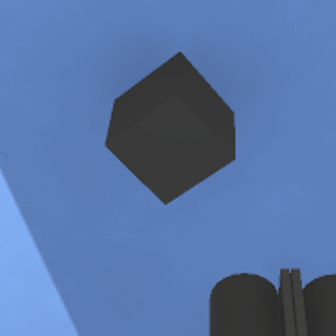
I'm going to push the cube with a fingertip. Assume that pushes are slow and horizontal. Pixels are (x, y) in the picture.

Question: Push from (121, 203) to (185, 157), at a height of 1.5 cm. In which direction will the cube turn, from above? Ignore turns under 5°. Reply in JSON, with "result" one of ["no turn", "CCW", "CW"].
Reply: {"result": "CCW"}
